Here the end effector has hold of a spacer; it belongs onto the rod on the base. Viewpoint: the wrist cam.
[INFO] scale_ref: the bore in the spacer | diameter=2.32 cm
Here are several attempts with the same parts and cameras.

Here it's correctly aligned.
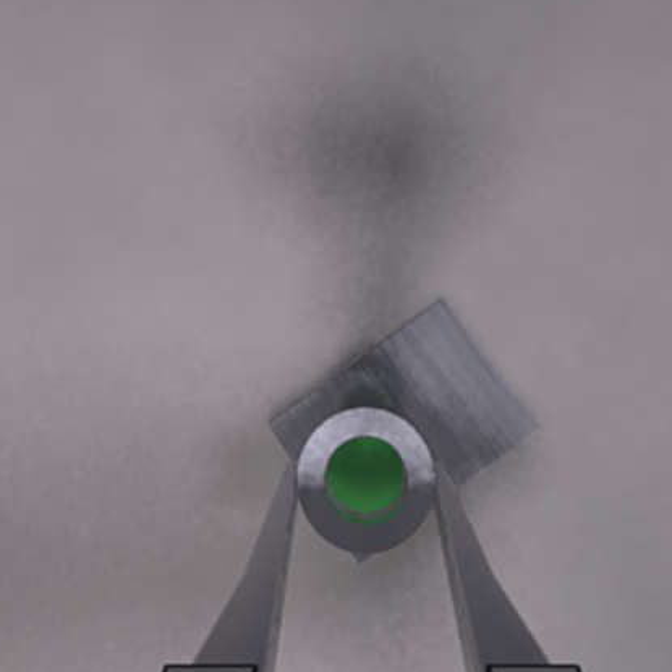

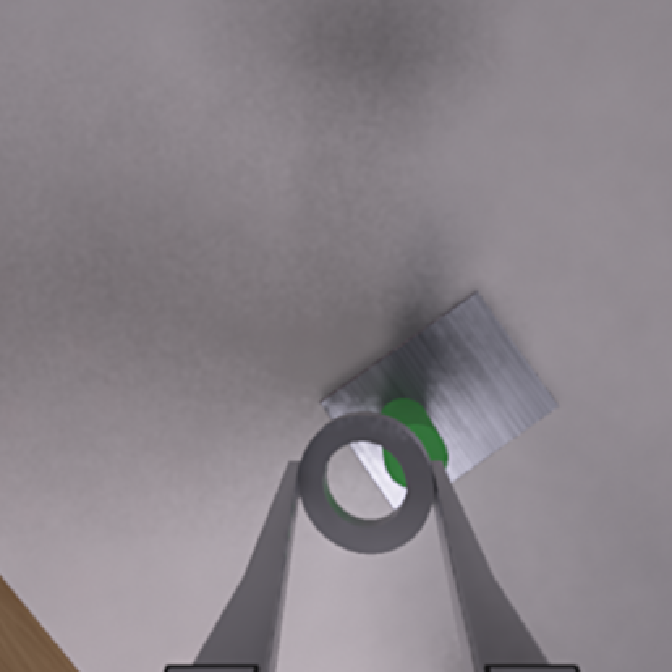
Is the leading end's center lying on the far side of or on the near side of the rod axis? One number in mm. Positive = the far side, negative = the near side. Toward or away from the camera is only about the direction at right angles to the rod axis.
-8.6
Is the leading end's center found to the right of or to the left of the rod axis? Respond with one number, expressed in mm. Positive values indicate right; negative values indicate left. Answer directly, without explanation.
-16.4
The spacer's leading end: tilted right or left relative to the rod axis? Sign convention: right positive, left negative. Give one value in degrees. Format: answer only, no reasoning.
10.6
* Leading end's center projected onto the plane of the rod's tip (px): (364, 443)

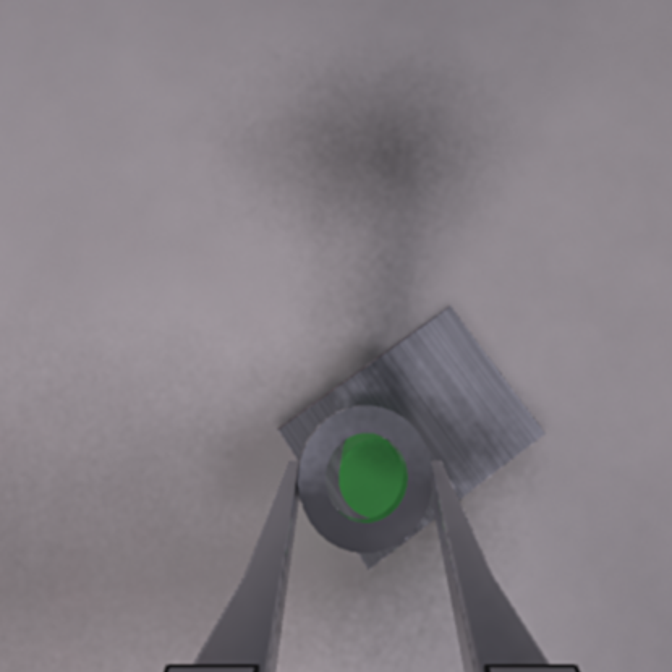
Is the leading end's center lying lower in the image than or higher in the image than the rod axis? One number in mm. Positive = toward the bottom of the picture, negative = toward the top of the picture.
-2.7
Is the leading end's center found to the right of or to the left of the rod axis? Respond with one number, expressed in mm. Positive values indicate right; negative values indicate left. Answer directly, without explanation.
-4.1
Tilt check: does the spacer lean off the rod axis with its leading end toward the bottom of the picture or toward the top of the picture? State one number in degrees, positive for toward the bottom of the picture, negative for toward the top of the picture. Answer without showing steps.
3.7
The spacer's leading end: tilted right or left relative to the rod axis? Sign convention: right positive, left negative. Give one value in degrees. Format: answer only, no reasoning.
-10.7
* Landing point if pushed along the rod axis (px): (363, 468)

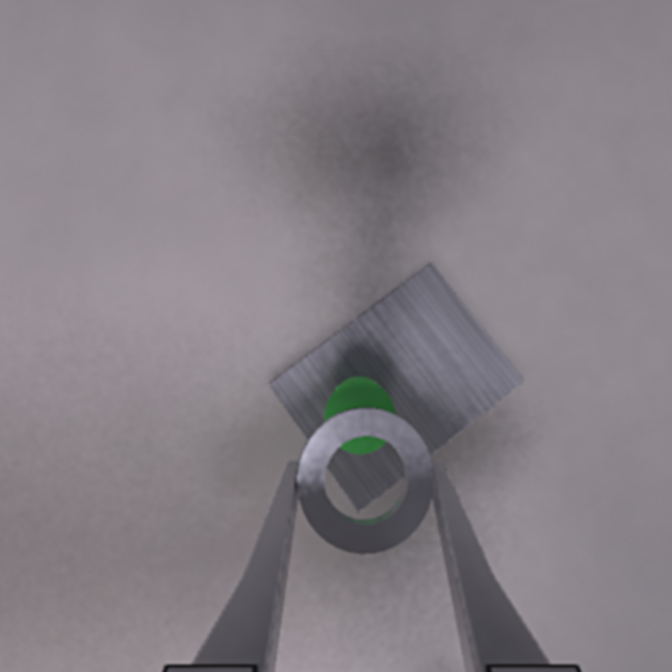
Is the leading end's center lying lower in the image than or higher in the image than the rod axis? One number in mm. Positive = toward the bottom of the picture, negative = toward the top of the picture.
14.7
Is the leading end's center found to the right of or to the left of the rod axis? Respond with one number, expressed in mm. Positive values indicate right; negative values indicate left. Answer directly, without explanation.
1.0
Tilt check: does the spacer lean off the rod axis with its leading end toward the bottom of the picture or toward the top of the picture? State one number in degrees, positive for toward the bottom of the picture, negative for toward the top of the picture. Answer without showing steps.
0.3
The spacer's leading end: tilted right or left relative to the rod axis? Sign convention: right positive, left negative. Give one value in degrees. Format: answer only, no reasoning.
-5.8
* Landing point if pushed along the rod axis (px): (363, 465)

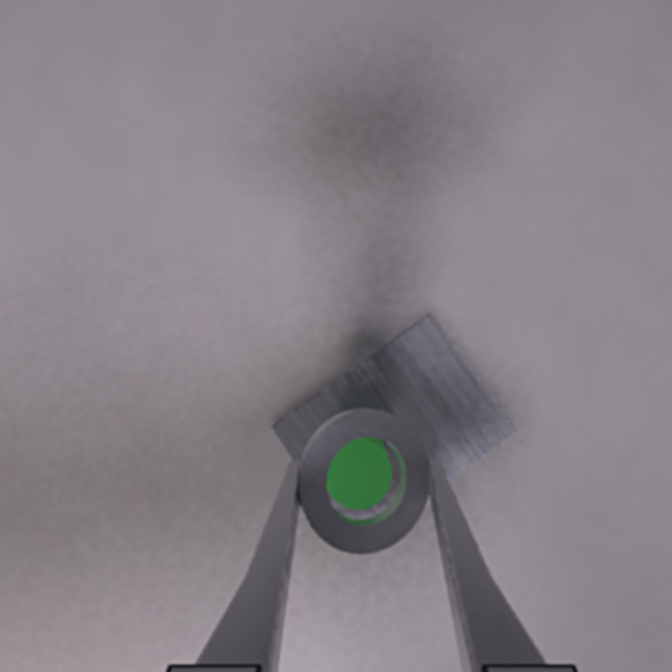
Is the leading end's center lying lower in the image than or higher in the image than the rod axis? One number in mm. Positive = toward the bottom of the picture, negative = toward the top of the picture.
-5.4
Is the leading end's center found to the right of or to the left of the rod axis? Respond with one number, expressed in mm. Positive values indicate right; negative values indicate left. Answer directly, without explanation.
1.0
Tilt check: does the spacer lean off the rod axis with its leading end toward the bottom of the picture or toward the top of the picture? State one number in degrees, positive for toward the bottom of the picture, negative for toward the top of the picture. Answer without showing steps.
-1.1
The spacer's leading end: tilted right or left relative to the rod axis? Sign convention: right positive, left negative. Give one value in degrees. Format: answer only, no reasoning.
-16.2
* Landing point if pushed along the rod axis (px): (361, 457)

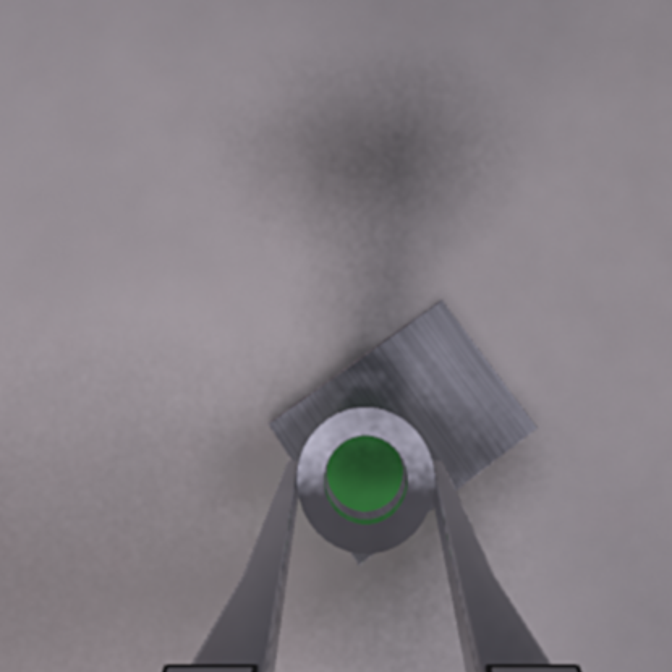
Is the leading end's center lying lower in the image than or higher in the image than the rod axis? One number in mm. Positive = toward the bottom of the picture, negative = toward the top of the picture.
0.0
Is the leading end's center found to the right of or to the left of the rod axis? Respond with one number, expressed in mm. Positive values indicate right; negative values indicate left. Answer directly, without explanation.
0.0
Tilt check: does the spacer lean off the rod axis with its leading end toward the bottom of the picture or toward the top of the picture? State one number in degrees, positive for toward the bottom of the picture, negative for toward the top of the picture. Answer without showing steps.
0.1
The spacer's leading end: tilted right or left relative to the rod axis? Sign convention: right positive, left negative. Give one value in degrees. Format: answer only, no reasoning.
0.0
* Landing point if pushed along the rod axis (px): (364, 470)
